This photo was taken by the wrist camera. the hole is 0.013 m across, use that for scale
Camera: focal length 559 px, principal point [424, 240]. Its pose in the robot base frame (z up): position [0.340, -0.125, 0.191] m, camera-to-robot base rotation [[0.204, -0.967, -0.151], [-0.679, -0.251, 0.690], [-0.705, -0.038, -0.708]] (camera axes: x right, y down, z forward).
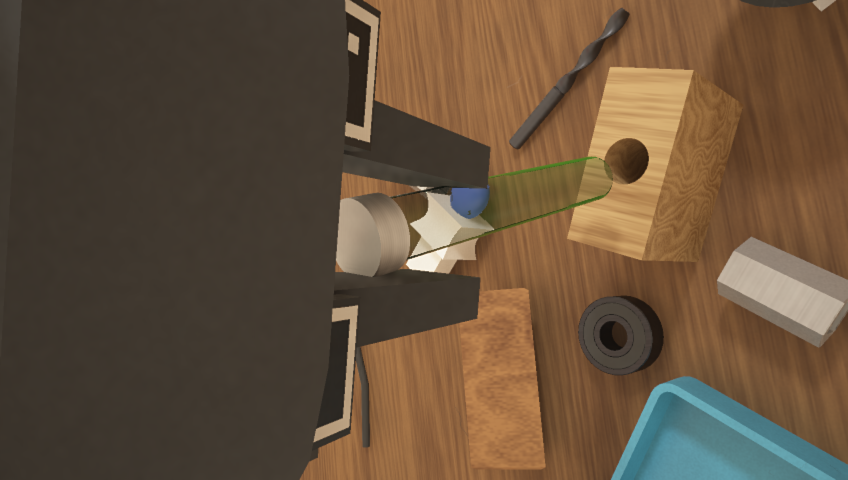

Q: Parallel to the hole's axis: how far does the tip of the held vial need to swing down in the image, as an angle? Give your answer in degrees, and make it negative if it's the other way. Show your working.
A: Tip at [593, 178]
50 mm back along its center line: [470, 209]
If it were straight, that would be at [471, 149]
The difference has a component of 58.5 px down in the image
At about 4.99 px/mm, that's 58.5 / 4.99 = 11.7 mm
Its tail end leans asin(11.7 / 50) = 14° that way, so its tip points up in the image
=> 14

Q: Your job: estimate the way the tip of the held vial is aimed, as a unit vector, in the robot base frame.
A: [0.24, 0.04, -0.97]

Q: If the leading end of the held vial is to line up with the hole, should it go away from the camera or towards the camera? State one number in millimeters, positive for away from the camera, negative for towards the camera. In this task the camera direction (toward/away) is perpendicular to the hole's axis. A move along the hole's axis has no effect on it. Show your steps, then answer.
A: Tip at [593, 178], hole at [625, 161]
Gap along the axis ≈ 13.4 mm
Pushed straight in, it lands at [617, 183]
Its miss has a component of 0.9 px away from the camera
Scale that way ≈ 3.34 px/mm
Offset = 0.9 / 3.34 = 0.3 mm
=> -0.3

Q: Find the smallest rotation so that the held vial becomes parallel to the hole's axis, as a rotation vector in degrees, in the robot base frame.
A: [-2, 14, 0]

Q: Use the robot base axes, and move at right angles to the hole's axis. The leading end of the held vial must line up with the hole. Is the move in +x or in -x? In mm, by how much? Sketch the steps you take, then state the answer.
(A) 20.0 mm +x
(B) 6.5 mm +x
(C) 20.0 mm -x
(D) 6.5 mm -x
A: Move down in the image ≈ -6.5 mm, along [-1.00, 0.08, 0.00]
Move away from the camera ≈ -0.3 mm, along [0.08, 1.00, 0.00]
x: -6.5 × -1.0 + -0.3 × 0.08 = 6.5 mm
=> B
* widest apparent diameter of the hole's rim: 49 px
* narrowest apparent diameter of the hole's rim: 43 px
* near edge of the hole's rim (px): [647, 166]
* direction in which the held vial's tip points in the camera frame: [0.71, -0.20, 0.68]
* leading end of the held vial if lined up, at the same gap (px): [602, 154]
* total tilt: 14°
